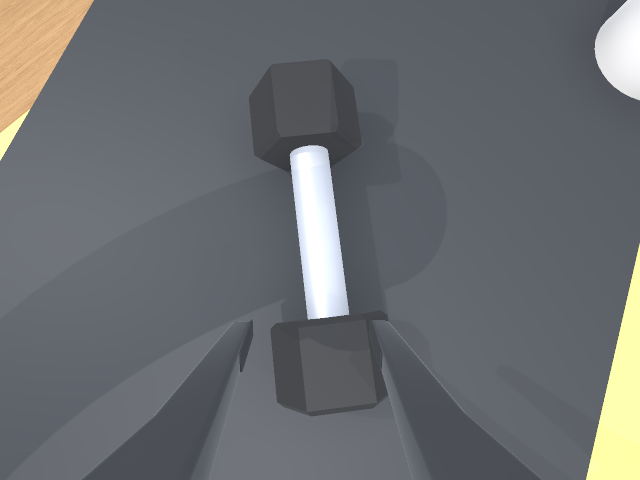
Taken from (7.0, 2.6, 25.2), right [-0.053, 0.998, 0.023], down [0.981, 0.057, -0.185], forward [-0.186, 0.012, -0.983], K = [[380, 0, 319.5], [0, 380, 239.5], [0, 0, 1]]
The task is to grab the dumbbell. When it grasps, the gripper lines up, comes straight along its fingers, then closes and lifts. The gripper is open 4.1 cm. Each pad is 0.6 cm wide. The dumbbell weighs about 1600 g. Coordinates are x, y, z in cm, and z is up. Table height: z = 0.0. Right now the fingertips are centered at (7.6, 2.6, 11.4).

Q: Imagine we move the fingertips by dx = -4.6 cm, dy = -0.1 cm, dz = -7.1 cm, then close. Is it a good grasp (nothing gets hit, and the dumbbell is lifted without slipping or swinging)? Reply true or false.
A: false
